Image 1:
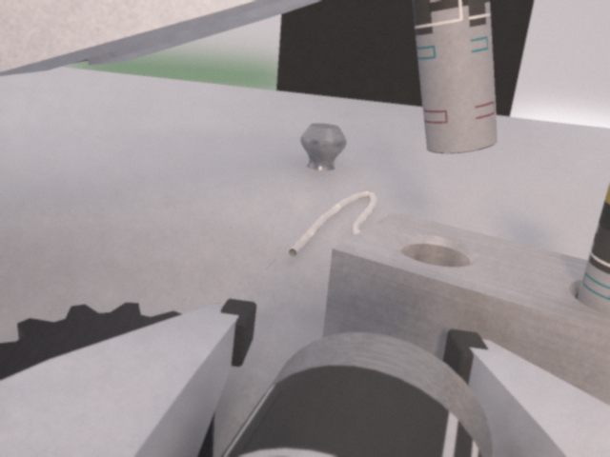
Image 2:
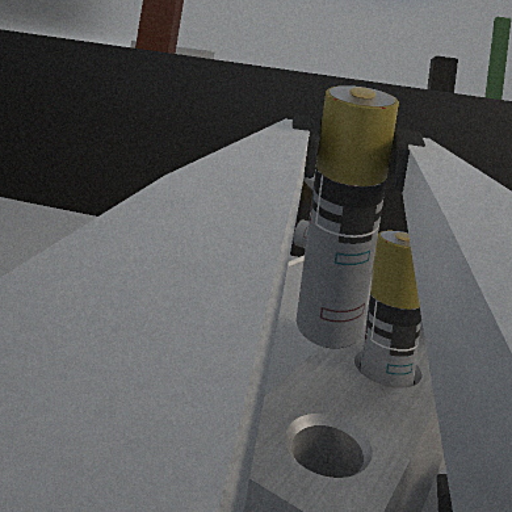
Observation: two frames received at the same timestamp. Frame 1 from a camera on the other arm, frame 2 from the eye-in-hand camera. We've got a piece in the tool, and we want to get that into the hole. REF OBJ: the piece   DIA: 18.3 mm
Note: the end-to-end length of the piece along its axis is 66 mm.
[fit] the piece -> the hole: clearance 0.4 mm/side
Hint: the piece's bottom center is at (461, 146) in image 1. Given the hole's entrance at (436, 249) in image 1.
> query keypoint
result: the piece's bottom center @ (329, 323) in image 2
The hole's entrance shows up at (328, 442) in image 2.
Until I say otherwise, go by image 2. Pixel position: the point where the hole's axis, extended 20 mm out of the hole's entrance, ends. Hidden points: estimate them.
(339, 364)
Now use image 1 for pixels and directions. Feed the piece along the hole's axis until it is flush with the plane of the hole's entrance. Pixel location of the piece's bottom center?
(443, 245)
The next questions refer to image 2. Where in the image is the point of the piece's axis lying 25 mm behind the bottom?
(341, 240)
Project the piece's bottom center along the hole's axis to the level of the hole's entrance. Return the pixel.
(314, 433)
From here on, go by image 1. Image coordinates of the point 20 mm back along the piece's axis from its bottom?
(455, 69)
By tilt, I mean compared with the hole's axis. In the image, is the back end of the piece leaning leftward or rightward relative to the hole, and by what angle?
Leftward, 14.1°
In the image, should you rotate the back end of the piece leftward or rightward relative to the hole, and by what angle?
Rightward, 14.1°
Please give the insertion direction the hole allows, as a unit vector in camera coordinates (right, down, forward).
[-0.08, 0.94, 0.34]
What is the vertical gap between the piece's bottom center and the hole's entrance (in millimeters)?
28.9
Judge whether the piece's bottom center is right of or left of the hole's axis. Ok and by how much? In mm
1.6 mm right
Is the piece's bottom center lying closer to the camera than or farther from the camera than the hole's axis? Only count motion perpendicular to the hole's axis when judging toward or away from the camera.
farther
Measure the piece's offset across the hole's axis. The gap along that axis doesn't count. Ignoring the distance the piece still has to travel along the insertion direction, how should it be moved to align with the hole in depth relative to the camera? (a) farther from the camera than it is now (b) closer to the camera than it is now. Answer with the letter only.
b
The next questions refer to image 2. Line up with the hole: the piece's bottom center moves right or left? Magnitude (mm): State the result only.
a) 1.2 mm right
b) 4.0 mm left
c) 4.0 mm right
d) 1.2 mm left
c
